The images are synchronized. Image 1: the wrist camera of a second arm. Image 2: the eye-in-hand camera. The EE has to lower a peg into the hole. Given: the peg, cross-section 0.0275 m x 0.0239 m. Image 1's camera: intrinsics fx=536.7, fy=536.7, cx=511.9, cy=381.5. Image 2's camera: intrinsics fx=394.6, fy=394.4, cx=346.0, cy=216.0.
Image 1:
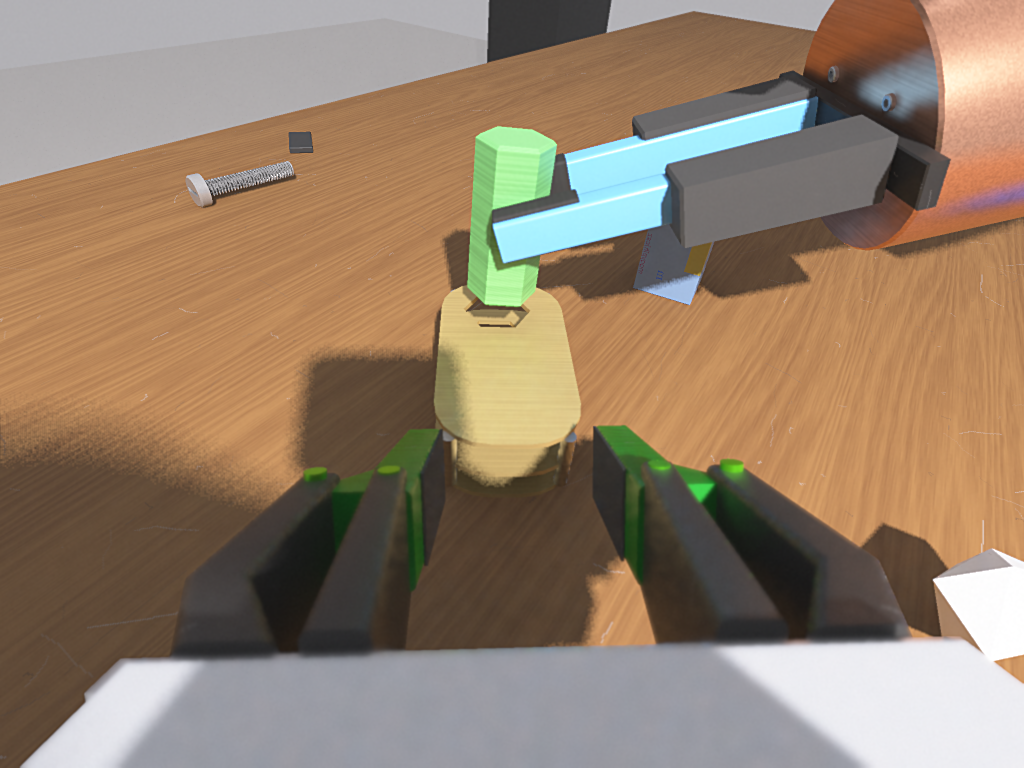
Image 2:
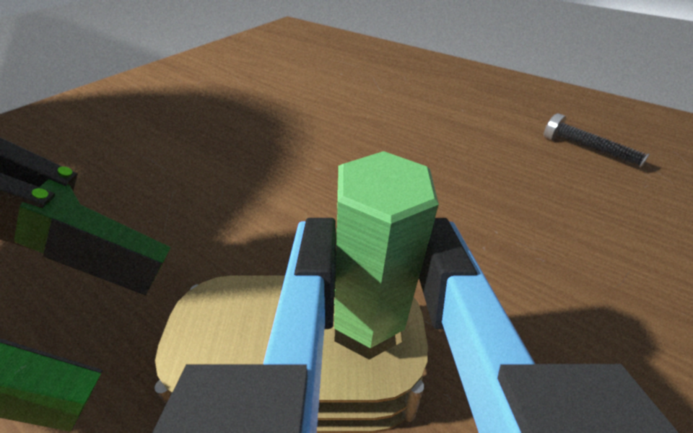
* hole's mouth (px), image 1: (497,309)
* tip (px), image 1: (501,291)
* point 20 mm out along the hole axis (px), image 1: (499,267)
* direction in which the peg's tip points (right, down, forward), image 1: [-0.10, 0.76, 0.64]
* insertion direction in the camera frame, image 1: [-0.07, 0.74, 0.67]
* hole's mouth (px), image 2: (367,324)
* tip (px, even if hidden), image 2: (368,313)
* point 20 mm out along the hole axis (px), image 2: (369,290)
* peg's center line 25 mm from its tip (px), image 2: (374,268)
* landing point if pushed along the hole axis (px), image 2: (367,327)
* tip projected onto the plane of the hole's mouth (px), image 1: (500,310)

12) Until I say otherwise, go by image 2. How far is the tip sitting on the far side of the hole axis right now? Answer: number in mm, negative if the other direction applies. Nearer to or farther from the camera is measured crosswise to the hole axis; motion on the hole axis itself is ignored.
-1.2

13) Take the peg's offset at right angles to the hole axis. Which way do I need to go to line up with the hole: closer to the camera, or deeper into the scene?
Deeper into the scene.

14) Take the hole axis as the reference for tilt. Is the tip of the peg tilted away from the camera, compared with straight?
Yes

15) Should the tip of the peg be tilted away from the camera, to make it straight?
No

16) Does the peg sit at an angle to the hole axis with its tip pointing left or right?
left

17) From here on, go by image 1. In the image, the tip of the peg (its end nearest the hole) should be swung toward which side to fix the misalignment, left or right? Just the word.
right

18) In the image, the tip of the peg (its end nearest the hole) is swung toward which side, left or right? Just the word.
left

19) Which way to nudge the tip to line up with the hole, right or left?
left

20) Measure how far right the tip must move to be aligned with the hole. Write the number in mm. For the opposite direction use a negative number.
-1.2
